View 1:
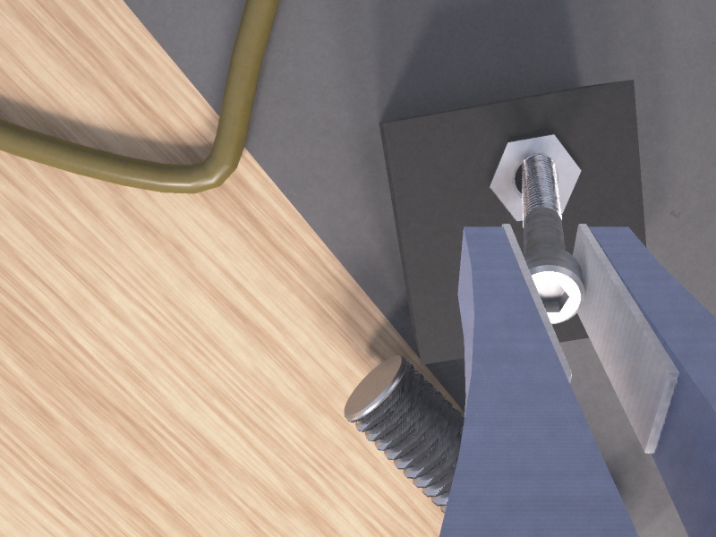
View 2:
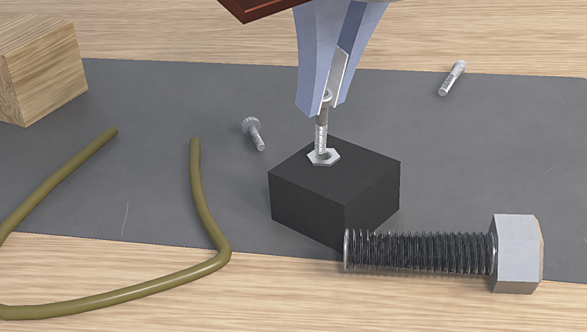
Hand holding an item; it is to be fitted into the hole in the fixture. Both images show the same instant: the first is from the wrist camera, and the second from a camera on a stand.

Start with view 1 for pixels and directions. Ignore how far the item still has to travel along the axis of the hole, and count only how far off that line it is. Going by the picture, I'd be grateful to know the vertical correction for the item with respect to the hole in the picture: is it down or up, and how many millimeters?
Down, 2.3 mm
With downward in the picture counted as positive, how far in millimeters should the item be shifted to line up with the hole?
+2.3 mm
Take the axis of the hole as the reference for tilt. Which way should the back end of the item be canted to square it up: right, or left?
It should be canted right.
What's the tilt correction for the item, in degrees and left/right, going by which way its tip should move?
11° left
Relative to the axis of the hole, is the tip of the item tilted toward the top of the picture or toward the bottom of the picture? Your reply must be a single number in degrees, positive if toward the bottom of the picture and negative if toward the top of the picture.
-18
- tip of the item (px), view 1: x=538, y=167
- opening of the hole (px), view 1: x=535, y=178
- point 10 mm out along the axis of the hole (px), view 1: x=549, y=183
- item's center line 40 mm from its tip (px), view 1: x=546, y=281
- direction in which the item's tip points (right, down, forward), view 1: [0.19, -0.52, 0.83]
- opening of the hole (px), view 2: x=323, y=155
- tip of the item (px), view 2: x=320, y=150
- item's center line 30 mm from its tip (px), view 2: x=322, y=112
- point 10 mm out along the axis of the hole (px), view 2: x=322, y=138
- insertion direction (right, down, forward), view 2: [0.05, 0.84, 0.54]
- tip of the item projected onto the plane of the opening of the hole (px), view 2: x=320, y=154
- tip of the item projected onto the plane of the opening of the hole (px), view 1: x=534, y=166
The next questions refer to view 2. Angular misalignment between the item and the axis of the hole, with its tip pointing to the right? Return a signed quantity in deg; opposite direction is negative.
-3
